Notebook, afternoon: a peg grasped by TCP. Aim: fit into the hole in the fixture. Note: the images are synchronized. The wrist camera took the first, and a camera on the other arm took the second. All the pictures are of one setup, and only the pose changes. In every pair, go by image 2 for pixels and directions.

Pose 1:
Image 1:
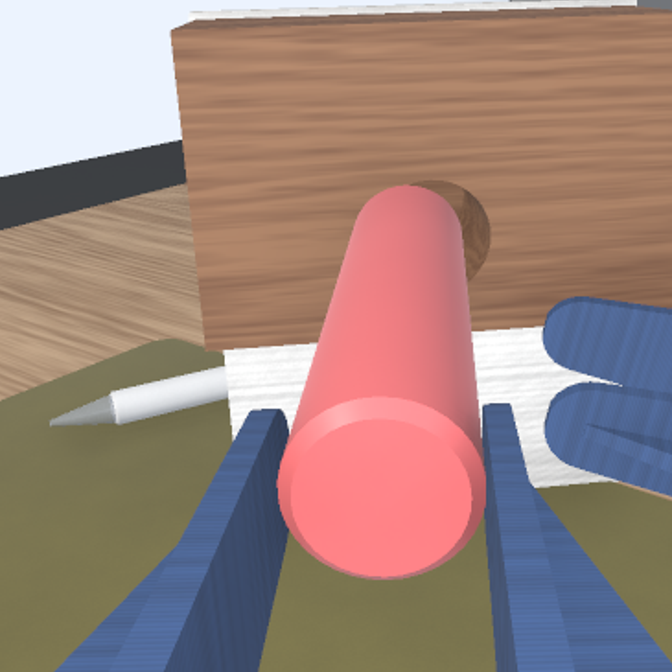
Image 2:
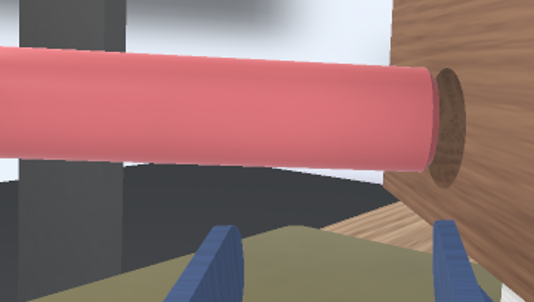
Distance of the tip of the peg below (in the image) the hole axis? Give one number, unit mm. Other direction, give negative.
-2.0
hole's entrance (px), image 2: (443, 128)

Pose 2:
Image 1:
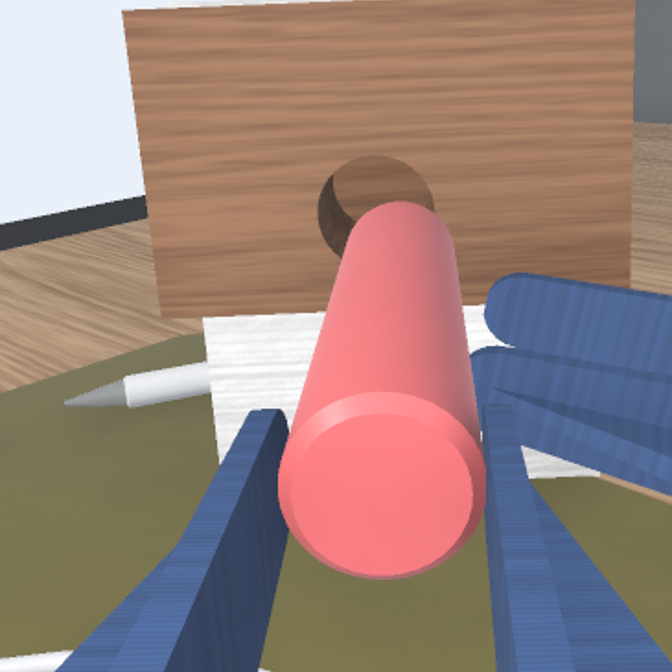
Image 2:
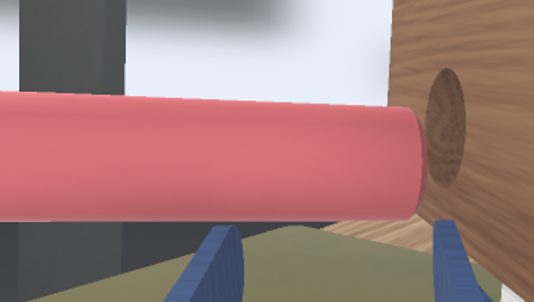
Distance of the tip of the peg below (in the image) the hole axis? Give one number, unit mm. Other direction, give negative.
+8.8
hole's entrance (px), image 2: (443, 128)

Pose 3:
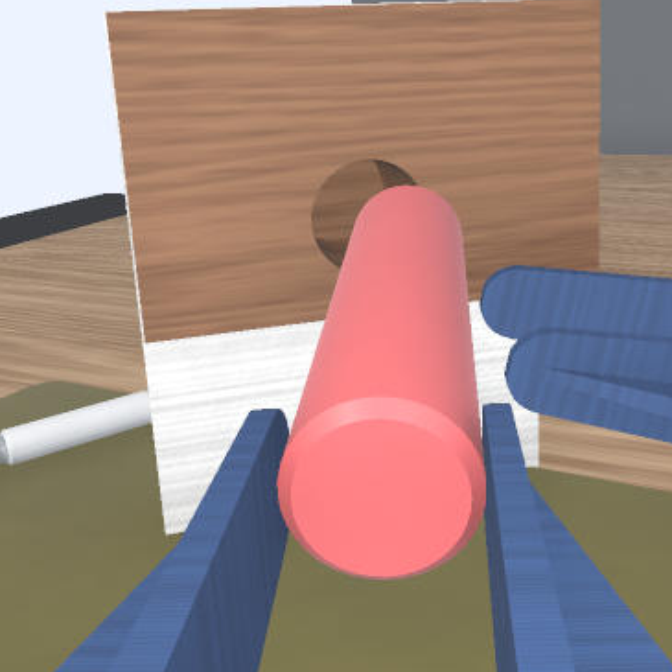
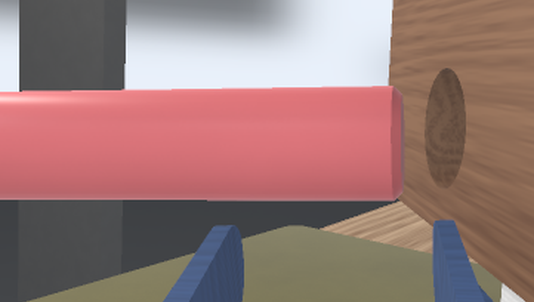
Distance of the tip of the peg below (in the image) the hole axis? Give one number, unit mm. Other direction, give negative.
+3.8
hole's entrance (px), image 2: (443, 128)

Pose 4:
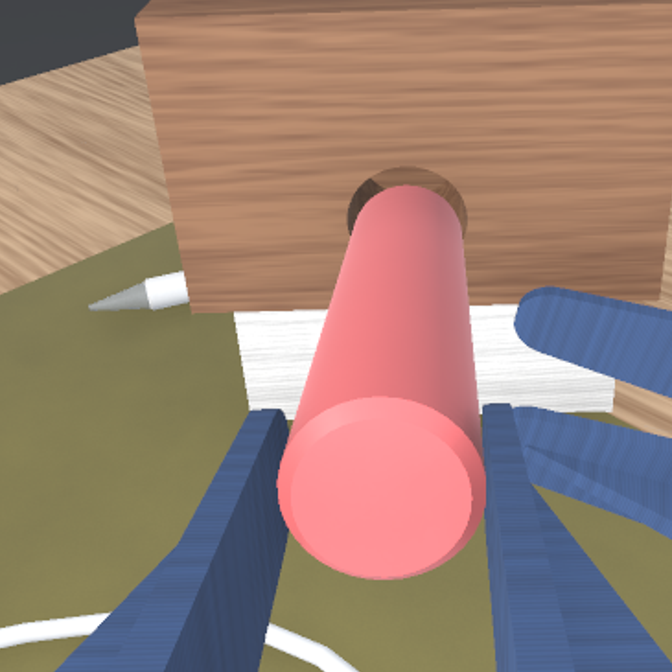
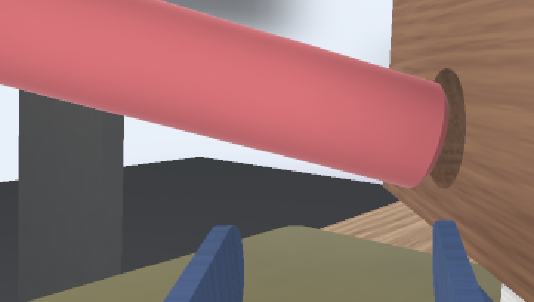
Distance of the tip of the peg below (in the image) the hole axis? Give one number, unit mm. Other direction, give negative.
+2.2
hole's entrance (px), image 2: (443, 128)

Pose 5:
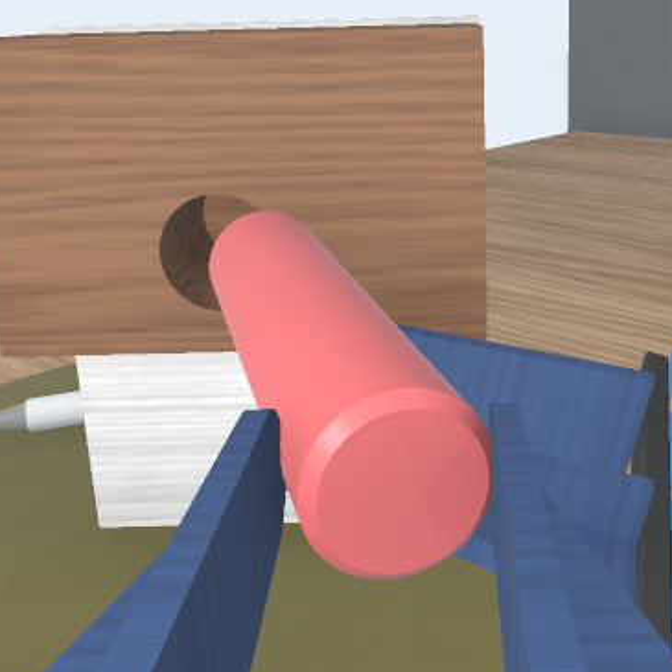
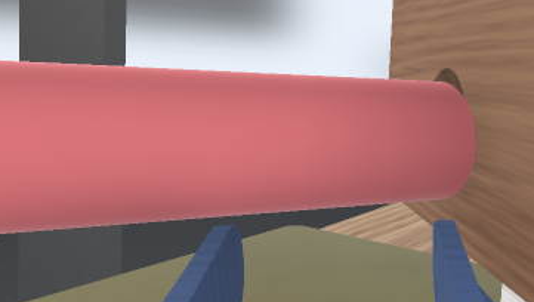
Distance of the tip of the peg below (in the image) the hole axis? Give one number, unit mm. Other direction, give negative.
+2.8
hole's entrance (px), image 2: (443, 128)

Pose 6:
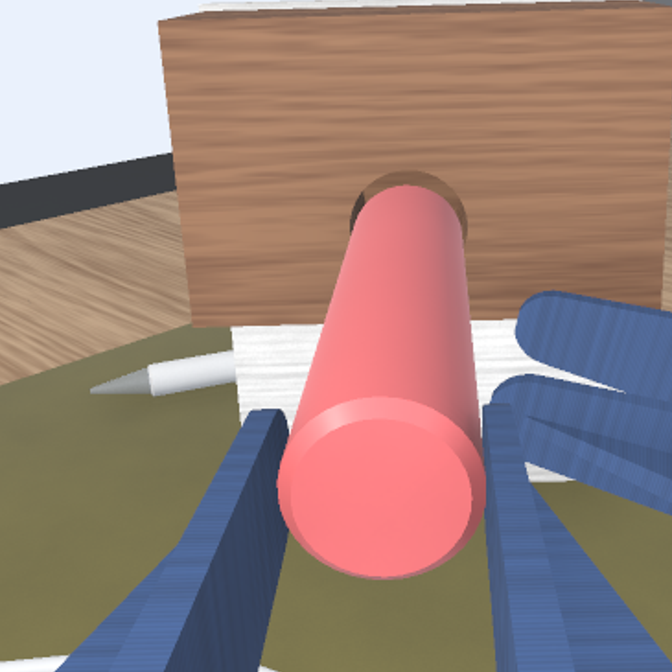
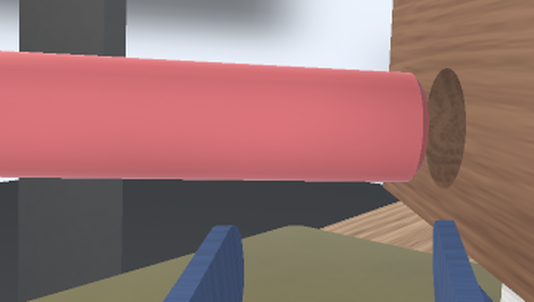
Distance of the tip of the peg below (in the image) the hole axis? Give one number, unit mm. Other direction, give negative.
0.0
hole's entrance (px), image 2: (443, 128)
